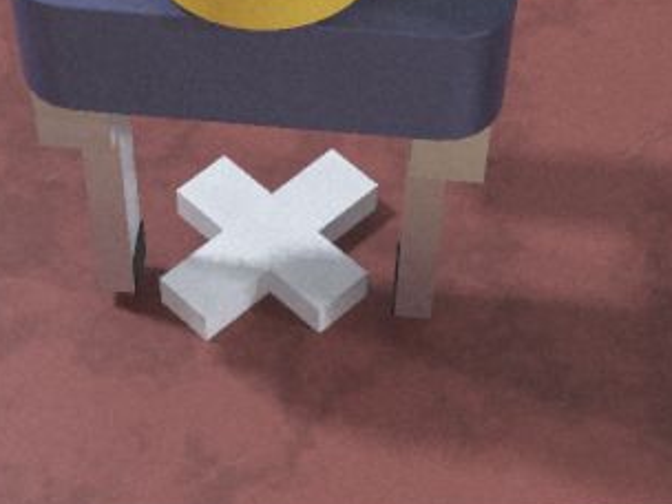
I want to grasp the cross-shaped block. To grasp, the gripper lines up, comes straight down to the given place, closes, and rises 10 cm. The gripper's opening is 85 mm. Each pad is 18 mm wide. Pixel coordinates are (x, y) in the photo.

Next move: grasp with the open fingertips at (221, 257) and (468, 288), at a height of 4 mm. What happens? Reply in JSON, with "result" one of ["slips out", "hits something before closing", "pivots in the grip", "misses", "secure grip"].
{"result": "hits something before closing"}
